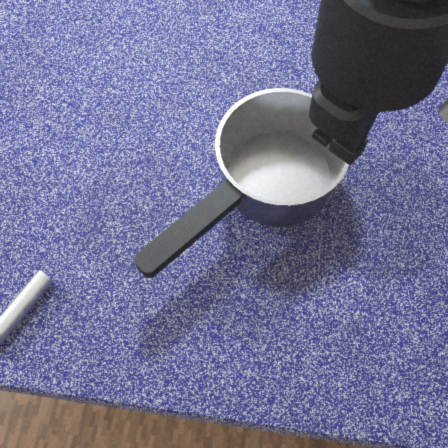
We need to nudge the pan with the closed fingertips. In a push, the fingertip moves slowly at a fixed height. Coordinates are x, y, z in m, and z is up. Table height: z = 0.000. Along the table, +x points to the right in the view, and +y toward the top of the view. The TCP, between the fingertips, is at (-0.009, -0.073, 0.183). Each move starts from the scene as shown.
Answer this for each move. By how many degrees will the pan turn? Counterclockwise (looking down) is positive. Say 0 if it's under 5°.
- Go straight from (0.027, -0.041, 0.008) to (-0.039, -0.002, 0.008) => 0
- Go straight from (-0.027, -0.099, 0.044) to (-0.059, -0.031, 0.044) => -16
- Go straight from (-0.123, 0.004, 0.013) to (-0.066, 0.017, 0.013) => -19
